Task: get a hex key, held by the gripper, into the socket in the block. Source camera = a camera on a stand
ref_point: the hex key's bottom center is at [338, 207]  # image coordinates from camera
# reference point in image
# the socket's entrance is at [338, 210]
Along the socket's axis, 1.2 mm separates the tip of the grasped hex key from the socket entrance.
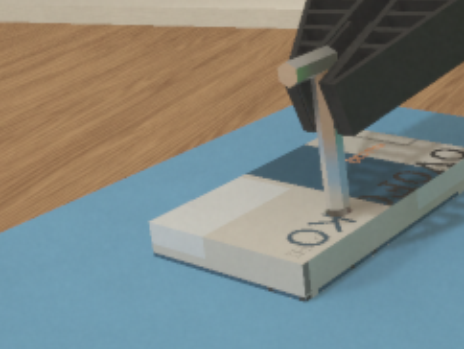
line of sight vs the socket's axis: 66°
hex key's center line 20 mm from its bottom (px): [330, 136]
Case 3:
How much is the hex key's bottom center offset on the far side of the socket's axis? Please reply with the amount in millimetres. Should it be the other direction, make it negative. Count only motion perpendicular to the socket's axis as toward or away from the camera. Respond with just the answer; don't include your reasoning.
-0.1
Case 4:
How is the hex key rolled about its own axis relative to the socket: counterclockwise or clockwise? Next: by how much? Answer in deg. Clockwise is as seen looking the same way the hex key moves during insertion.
Unclear from this view: somewhere between 12° clockwise and 25° counterclockwise. A closer look or another angle would help.
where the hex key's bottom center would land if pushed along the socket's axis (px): [338, 211]
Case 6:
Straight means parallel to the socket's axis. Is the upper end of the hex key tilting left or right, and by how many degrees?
Left, 2 degrees
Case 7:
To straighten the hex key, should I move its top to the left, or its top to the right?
Top to the right
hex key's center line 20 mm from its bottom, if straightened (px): [332, 136]
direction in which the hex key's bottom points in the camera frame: [0.09, 0.94, 0.32]
